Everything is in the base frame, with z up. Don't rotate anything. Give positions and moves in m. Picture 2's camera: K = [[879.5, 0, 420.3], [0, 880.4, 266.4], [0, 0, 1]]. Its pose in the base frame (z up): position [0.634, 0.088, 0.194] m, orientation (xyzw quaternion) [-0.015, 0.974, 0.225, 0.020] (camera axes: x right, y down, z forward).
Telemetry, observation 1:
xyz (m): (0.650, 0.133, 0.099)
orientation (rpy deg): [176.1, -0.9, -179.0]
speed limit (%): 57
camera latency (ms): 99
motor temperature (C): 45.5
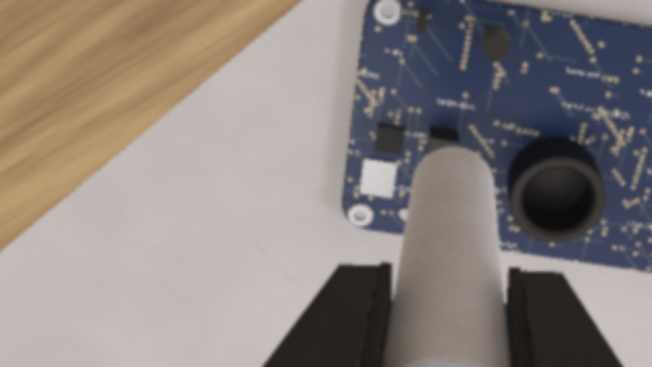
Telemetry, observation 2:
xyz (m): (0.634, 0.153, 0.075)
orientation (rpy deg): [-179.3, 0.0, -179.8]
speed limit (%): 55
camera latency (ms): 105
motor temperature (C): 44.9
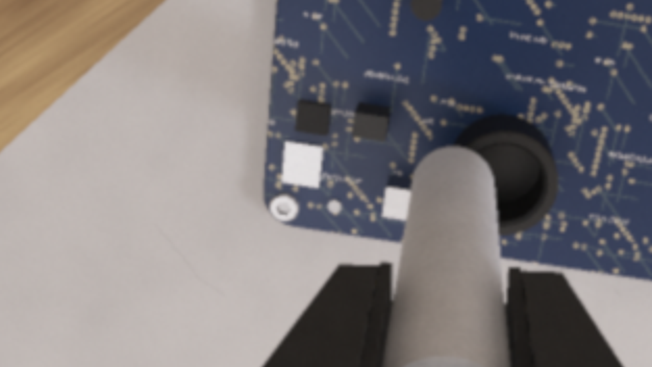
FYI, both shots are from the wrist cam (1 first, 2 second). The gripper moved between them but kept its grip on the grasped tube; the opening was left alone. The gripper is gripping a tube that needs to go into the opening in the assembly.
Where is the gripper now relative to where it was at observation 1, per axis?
(-0.016, 0.020, -0.024)
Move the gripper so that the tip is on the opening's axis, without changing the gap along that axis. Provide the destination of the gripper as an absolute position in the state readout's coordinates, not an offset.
(0.623, 0.153, 0.075)
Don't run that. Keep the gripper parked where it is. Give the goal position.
(0.634, 0.153, 0.075)
